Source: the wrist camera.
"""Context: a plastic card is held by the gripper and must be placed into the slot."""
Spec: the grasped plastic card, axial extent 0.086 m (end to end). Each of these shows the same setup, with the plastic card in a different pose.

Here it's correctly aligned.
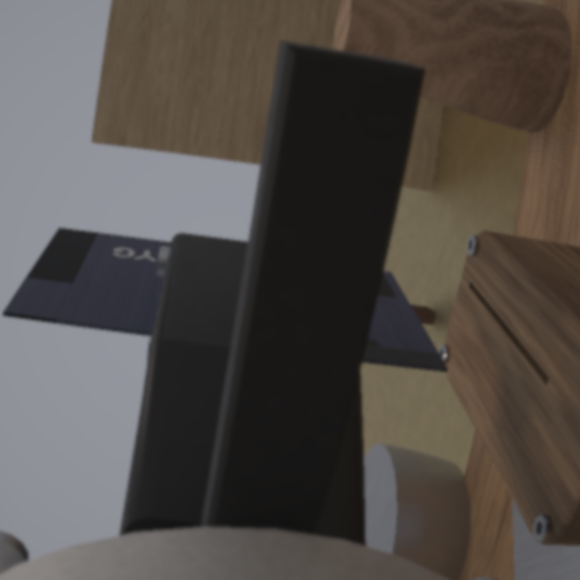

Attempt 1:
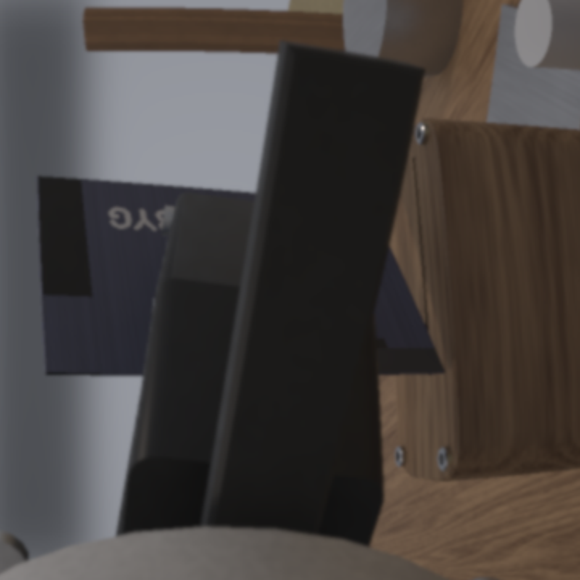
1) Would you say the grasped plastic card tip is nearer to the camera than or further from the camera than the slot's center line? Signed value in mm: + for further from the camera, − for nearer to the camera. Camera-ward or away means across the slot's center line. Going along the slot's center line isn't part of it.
-1

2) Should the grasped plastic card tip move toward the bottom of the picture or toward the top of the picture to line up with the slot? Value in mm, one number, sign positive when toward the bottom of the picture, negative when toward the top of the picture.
-5

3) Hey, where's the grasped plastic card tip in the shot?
[405, 281]

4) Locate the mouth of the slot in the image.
[422, 262]

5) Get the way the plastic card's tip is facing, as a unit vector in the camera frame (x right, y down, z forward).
[0.94, 0.04, 0.33]

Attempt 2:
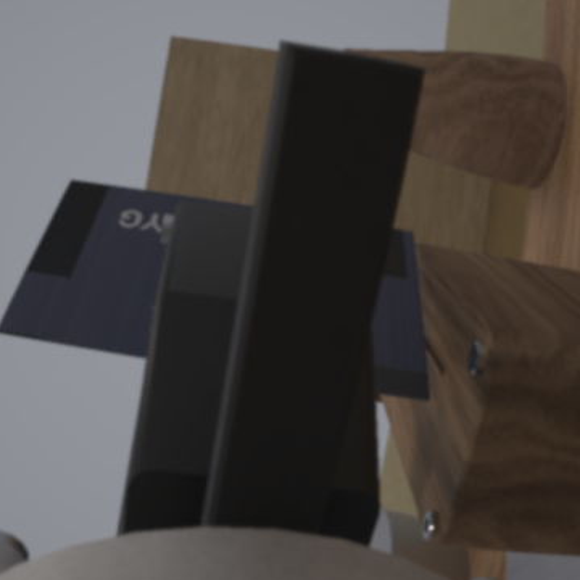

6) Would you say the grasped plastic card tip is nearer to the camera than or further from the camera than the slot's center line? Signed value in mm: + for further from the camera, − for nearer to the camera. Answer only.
-4

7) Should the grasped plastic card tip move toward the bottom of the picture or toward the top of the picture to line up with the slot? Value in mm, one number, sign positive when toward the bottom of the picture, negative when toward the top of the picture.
5

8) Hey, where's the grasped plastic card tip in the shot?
[421, 306]

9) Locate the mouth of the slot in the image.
[419, 330]

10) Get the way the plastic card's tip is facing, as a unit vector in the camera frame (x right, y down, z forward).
[0.99, 0.15, -0.04]

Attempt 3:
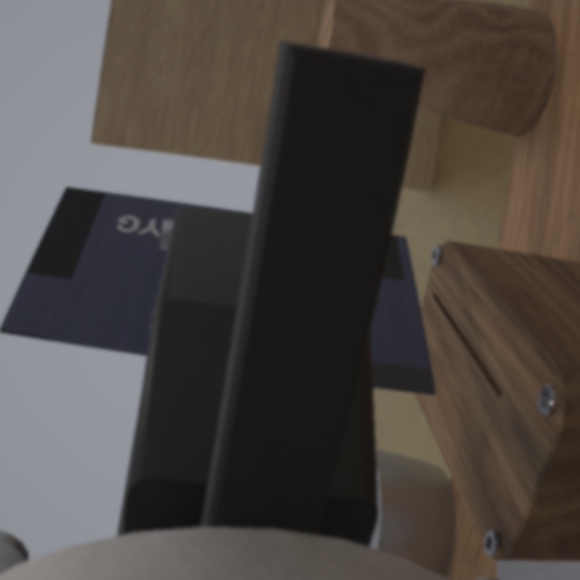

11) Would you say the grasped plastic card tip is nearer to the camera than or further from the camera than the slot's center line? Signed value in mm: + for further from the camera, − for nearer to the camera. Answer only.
-5

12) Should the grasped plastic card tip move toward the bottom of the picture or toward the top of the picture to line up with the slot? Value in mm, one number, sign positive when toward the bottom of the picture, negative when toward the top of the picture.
6

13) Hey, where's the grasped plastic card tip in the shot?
[419, 306]

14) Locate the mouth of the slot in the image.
[463, 338]

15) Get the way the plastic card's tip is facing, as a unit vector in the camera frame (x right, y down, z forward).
[0.99, 0.14, 0.01]

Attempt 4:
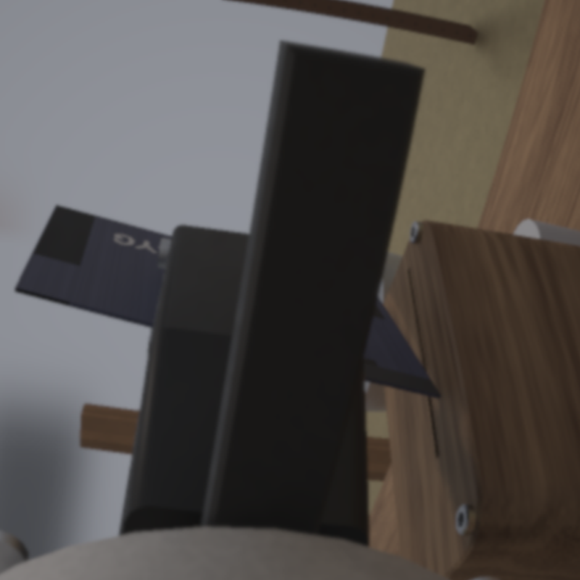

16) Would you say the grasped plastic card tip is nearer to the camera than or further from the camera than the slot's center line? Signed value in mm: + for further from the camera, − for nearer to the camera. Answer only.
8

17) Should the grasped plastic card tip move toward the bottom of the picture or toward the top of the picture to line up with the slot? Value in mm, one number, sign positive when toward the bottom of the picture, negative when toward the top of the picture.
3

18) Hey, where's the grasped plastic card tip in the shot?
[404, 339]

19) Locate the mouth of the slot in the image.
[422, 353]

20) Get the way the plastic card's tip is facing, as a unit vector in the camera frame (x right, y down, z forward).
[0.95, 0.26, 0.17]
